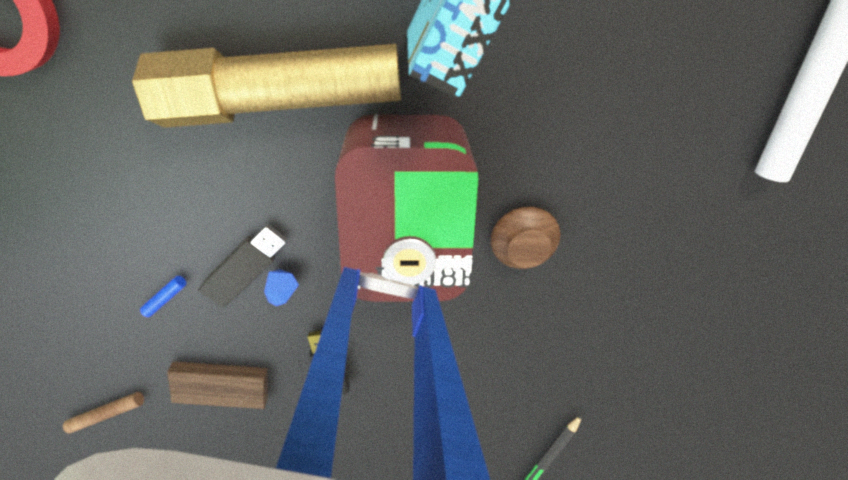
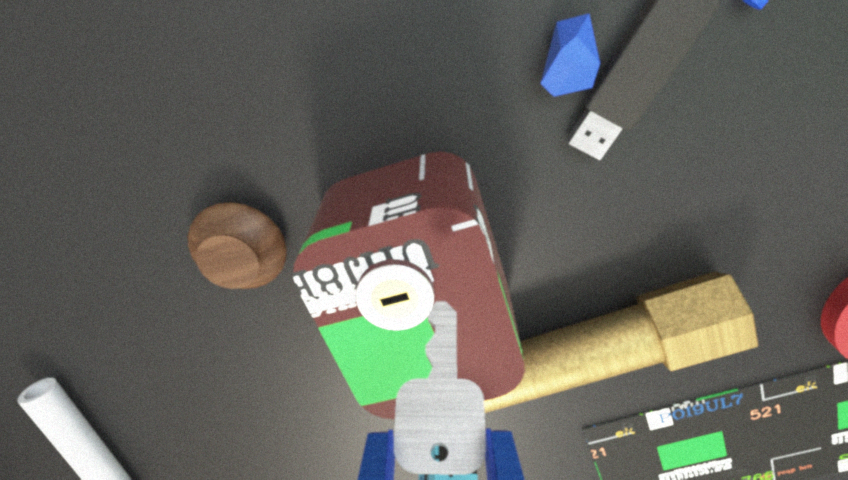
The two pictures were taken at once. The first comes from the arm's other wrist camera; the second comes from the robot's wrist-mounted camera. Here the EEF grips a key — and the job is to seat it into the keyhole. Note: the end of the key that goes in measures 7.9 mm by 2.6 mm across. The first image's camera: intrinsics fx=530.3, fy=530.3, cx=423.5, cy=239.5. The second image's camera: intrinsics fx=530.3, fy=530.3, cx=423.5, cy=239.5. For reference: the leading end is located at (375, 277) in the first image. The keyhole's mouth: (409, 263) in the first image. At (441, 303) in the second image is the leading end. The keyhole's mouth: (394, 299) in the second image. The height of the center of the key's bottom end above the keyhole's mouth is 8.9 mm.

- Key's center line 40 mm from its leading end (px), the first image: (389, 287)
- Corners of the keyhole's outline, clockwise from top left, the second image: (378, 298), (407, 291), (410, 299), (382, 307)
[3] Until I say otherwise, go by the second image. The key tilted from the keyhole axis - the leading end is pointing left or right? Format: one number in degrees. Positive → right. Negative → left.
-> -1
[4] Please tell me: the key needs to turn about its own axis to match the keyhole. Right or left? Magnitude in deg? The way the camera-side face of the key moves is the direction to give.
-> Left, 16°
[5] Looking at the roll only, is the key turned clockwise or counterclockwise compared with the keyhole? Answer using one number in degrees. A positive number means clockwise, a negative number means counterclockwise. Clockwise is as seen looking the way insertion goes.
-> +16
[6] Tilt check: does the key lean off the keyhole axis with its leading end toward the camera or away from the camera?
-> Toward
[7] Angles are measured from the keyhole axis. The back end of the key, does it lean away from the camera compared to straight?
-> Yes
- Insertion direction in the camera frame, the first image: [-0.03, -0.50, 0.87]
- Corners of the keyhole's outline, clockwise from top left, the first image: (399, 260), (419, 260), (419, 266), (399, 266)
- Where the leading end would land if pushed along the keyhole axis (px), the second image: (440, 283)
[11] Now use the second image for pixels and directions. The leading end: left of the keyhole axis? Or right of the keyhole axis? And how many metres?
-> Right, 0.0124 m
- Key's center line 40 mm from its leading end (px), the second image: (439, 470)
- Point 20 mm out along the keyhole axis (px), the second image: (389, 347)
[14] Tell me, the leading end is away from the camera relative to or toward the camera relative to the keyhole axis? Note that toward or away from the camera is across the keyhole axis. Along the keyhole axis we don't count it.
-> Toward
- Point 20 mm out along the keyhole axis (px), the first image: (410, 291)
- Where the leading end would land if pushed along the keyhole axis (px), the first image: (376, 265)
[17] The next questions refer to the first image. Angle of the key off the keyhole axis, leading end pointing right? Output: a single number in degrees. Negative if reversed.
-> -9
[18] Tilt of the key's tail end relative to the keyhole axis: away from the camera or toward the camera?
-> Toward
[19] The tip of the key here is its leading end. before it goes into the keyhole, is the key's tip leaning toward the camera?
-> no
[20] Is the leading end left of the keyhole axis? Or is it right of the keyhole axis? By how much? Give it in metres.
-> Left, 0.0137 m
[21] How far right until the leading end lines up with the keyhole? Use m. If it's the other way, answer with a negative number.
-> +0.0137
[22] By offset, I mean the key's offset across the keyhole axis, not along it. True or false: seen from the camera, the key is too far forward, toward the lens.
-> False
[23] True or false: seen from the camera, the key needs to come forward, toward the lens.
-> True
